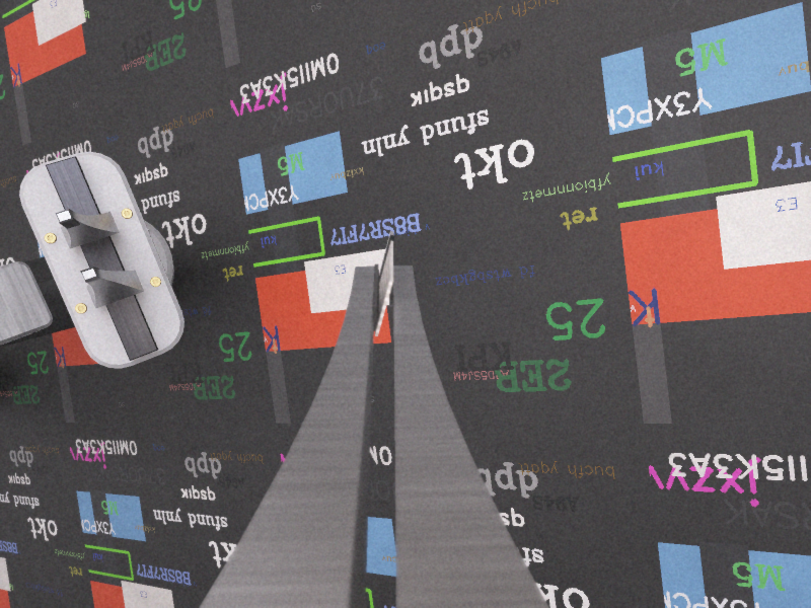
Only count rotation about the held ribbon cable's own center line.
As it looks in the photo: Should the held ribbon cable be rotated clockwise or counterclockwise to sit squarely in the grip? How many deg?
counterclockwise, 16°

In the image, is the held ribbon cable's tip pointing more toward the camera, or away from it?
away

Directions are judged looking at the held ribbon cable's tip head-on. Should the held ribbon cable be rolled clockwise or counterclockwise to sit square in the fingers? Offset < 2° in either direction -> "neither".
clockwise
